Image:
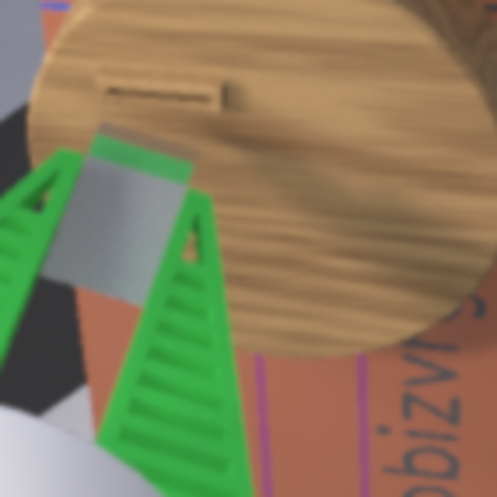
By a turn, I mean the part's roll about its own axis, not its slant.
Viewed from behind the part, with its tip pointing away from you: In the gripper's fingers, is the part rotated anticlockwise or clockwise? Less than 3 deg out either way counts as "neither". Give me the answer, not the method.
neither
